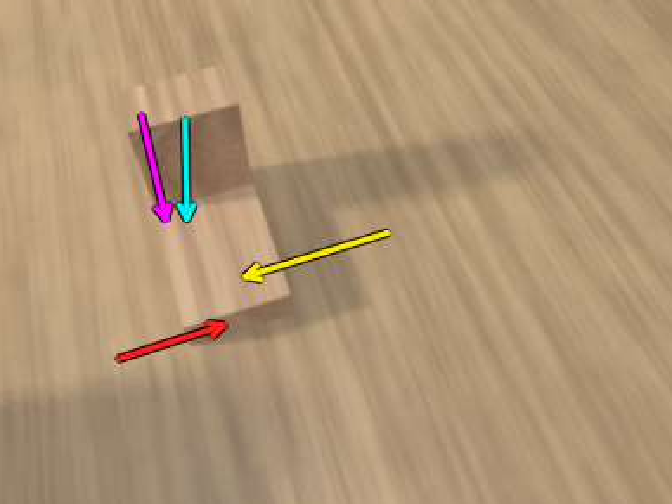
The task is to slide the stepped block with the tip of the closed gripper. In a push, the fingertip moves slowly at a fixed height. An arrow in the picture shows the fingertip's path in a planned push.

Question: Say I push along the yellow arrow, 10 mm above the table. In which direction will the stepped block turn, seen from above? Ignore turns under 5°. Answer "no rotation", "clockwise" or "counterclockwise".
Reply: clockwise
